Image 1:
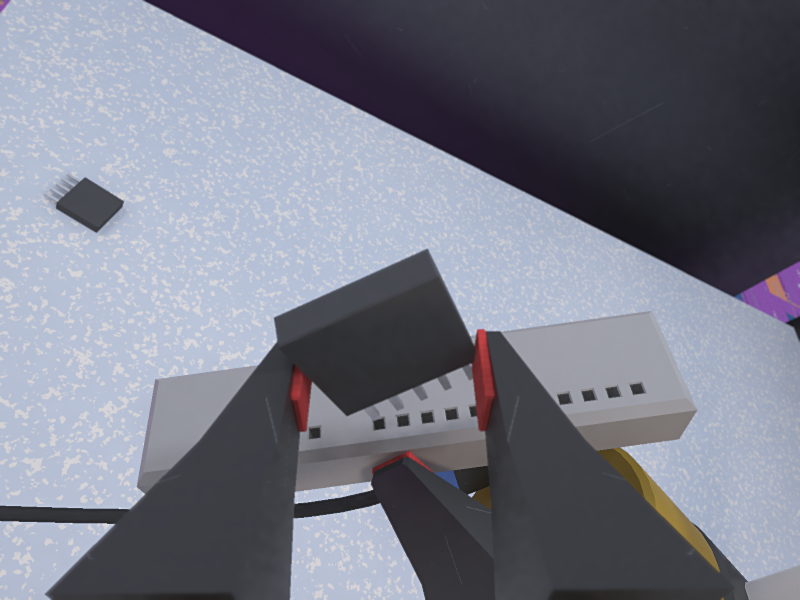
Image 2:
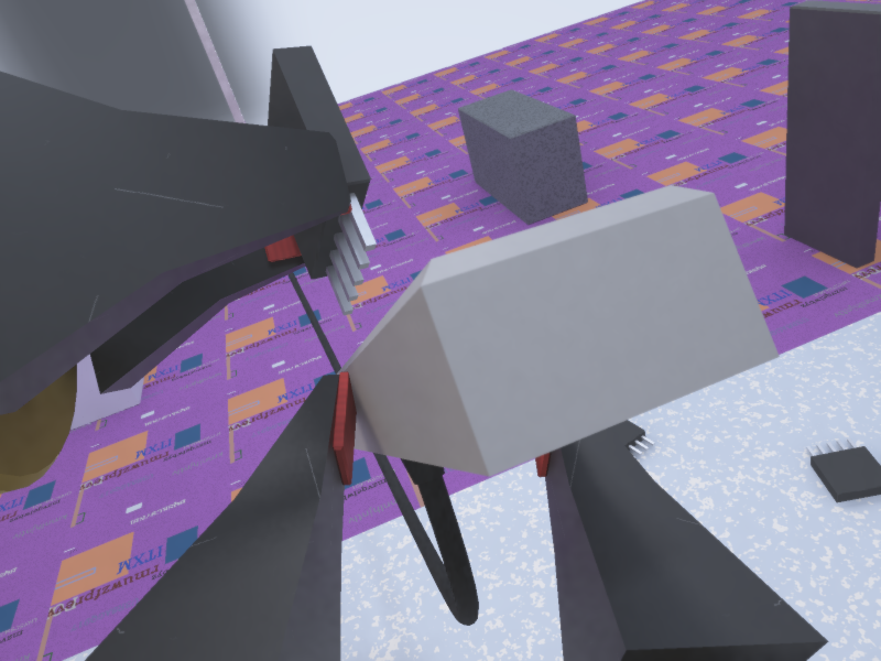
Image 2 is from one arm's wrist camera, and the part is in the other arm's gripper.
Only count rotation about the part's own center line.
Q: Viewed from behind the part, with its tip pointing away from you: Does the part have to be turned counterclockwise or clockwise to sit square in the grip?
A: Clockwise
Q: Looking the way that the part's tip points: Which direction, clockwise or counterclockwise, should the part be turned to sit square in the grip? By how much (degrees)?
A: 15° clockwise
